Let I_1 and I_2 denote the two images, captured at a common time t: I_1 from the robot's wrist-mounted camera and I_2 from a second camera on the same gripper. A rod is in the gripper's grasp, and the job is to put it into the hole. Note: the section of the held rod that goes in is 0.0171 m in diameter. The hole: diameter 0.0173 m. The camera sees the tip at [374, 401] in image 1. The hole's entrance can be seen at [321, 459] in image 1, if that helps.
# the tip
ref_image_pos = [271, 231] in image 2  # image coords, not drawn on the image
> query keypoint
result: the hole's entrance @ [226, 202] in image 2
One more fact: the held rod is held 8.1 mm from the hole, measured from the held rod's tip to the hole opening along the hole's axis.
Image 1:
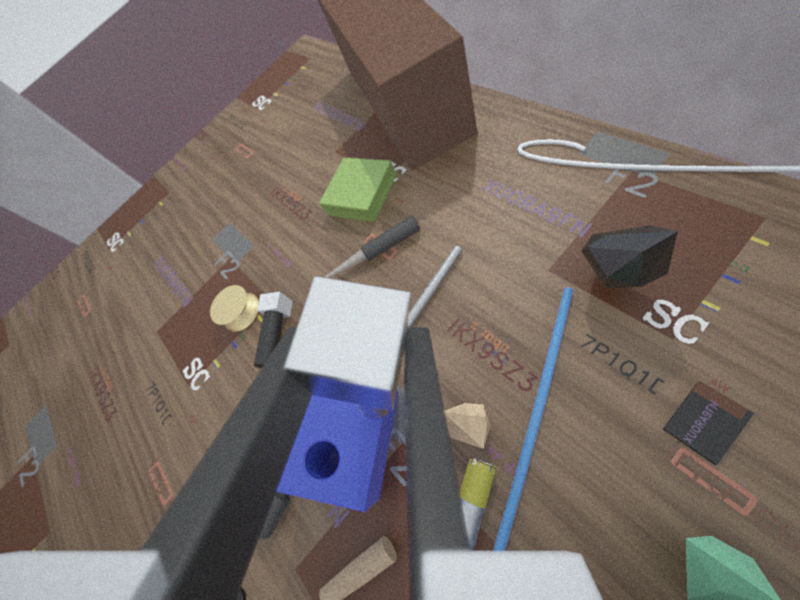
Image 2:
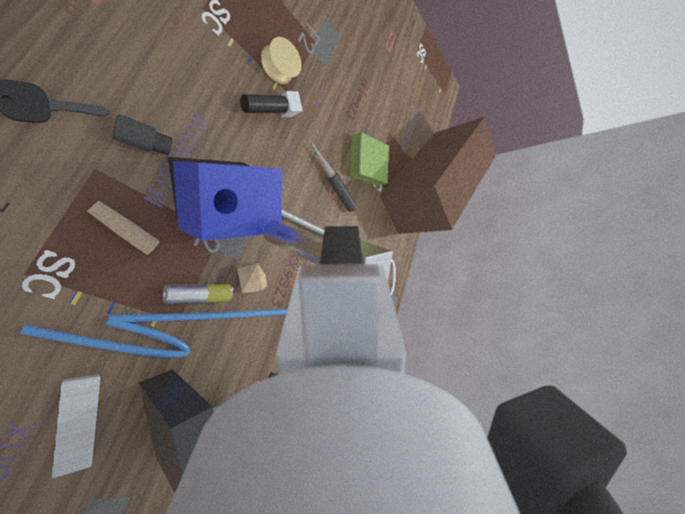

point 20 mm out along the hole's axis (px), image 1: [308, 460]
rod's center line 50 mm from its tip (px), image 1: [366, 377]
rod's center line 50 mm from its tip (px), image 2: [315, 249]
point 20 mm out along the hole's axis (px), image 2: [239, 205]
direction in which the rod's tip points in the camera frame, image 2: [-0.72, -0.29, 0.63]
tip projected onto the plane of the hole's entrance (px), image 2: [266, 229]
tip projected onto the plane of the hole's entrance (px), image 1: [377, 403]

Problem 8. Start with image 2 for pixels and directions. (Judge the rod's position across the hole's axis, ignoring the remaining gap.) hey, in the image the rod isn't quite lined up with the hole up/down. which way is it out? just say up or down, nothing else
down

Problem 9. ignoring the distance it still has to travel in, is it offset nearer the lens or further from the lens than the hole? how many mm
further from the lens, 36.1 mm

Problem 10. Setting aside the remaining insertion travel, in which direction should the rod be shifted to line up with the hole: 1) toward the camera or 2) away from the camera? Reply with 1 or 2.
1

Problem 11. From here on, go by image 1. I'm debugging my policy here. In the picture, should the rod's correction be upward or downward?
Downward

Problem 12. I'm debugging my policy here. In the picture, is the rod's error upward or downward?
Upward

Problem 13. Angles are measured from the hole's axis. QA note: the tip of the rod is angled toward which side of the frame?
Left

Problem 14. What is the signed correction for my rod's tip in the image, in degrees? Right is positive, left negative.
5°
